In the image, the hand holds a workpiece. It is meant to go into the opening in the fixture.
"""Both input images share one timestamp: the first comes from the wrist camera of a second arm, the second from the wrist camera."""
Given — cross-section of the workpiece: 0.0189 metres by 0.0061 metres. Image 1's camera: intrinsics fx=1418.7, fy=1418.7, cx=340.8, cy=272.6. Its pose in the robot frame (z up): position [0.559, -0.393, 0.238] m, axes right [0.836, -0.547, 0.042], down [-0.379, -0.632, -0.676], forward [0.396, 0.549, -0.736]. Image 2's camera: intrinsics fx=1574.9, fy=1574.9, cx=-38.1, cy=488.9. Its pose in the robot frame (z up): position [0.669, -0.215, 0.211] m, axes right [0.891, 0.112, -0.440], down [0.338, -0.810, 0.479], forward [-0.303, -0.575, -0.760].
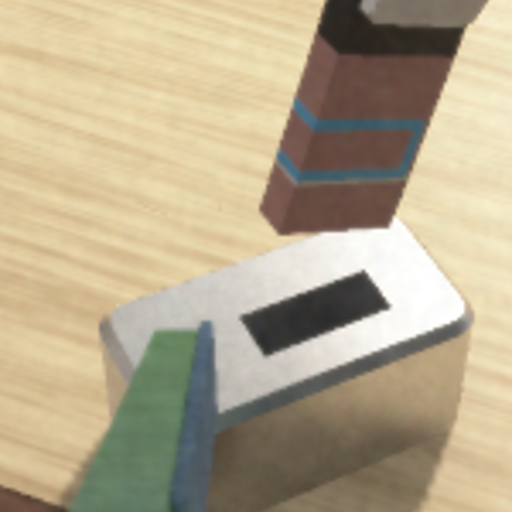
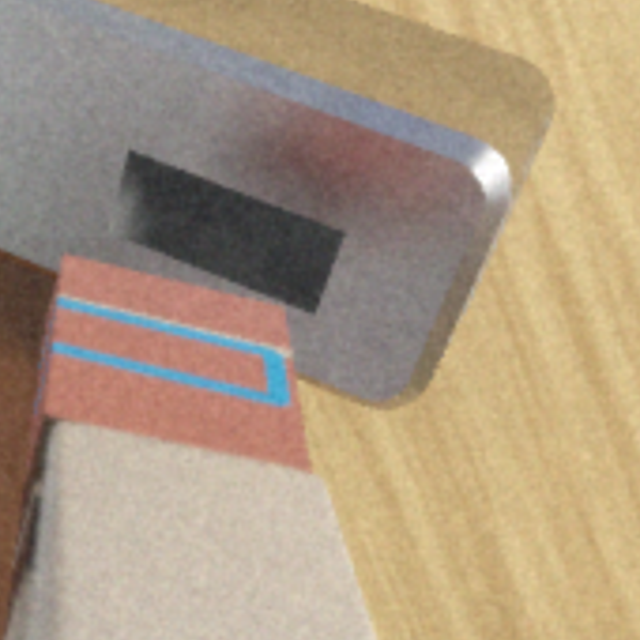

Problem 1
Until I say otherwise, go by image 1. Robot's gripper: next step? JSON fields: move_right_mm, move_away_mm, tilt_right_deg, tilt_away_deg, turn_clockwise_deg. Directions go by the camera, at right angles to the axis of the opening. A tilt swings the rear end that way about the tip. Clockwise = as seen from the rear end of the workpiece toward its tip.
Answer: {"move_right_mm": -0.7, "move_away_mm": -0.8, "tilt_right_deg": -14, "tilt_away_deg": -14, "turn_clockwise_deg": 0}
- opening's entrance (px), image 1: (316, 312)
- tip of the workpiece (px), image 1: (324, 220)
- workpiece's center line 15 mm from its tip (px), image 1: (356, 130)
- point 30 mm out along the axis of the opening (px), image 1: (322, 166)
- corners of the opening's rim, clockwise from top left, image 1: (238, 316), (364, 269), (393, 307), (264, 357)
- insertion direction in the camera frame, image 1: [-0.04, 0.68, 0.74]
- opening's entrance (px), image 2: (221, 232)
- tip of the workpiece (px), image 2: (163, 311)
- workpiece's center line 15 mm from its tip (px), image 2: (165, 394)
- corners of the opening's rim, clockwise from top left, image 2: (128, 149), (346, 232), (314, 315), (106, 231)
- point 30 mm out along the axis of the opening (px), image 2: (102, 366)
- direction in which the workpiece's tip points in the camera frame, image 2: [0.10, -0.52, 0.85]
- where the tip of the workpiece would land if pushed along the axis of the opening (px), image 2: (232, 232)
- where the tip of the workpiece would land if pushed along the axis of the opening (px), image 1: (320, 308)
